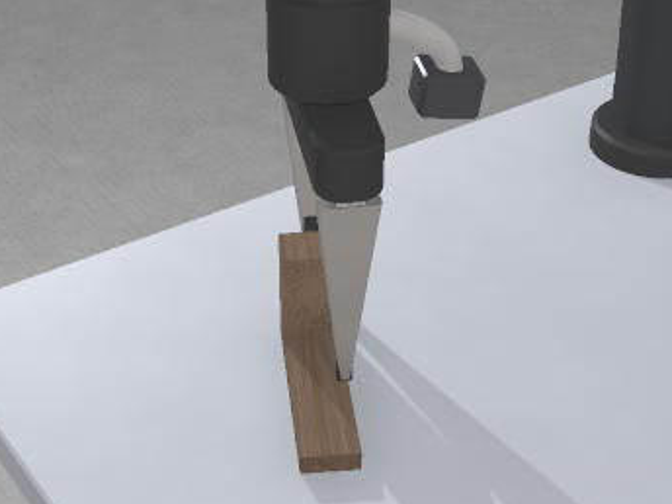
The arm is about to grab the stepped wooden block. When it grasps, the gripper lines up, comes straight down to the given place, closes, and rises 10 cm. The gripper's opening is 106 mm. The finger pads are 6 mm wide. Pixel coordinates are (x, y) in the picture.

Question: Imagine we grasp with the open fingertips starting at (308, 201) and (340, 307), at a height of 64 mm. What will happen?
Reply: It's held firmly, and lifts cleanly.
